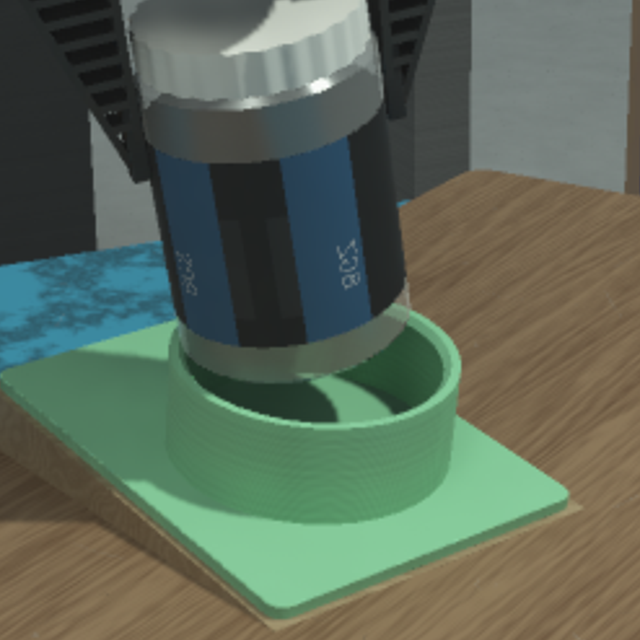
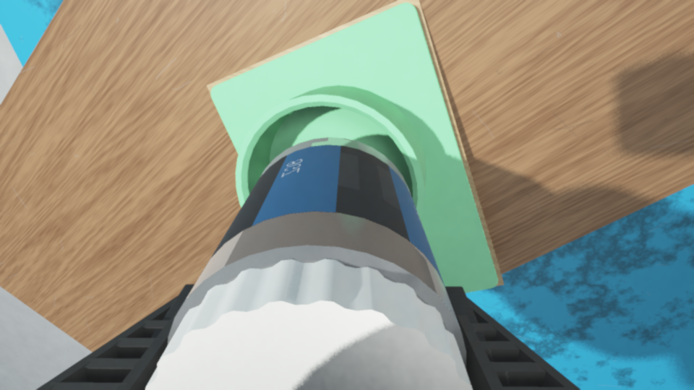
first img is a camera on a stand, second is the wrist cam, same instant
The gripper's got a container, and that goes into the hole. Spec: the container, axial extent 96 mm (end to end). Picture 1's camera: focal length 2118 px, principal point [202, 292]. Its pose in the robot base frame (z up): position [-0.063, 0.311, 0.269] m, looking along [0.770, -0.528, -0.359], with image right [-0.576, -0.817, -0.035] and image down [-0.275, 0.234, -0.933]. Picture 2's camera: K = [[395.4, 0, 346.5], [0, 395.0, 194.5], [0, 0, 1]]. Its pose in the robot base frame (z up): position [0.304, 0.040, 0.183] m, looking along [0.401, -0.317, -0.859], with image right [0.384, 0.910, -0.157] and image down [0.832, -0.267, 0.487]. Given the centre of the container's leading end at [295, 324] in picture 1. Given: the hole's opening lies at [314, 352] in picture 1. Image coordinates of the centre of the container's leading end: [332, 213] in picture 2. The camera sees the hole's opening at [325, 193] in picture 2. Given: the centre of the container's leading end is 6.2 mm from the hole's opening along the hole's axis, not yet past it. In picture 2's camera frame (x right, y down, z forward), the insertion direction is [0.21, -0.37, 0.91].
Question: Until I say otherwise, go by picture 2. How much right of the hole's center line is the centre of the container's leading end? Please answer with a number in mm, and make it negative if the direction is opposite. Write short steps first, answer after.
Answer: Leading end at [332, 213], hole at [325, 193]
Gap along the axis ≈ 6.2 mm
Pushed straight in, it lands at [336, 207]
Its miss has a component of 10.2 px right
Scale that way ≈ 2.32 px/mm
Offset = 10.2 / 2.32 = 4.4 mm
Final answer: 4.4
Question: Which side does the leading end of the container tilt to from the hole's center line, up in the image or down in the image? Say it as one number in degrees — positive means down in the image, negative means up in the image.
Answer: -1
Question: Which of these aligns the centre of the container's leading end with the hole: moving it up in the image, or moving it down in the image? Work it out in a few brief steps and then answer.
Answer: Leading end at [332, 213], hole at [325, 193]
Gap along the axis ≈ 6.2 mm
Pushed straight in, it lands at [336, 207]
Its miss has a component of 12.9 px down in the image
Scale that way ≈ 2.19 px/mm
Offset = 12.9 / 2.19 = 5.9 mm
Final answer: up
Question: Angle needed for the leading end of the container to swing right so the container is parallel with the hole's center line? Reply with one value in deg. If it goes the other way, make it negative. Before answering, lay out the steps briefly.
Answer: Leading end at [332, 213]
50 mm back along its center line: [325, 287]
If it were straight, that would be at [291, 283]
The difference has a component of 33.3 px right
At about 3.32 px/mm, that's 33.3 / 3.32 = 10.0 mm
Its rear end leans asin(10.0 / 50) = 12° that way, so its leading end points left
Final answer: 12
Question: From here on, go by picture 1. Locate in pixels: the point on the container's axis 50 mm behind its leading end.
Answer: [270, 164]
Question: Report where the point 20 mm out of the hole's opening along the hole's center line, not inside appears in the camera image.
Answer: [319, 288]
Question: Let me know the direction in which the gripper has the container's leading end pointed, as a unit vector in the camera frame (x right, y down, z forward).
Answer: [0.15, 0.86, 0.49]
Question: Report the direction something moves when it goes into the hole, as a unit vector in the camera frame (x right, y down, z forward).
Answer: [-0.04, 0.89, 0.46]
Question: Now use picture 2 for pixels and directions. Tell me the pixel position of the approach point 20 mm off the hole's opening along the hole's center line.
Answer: [311, 213]
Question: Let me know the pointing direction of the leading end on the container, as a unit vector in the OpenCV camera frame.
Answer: [0.01, -0.39, 0.92]
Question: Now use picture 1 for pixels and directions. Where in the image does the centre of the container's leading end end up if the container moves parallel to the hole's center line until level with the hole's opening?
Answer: [293, 343]
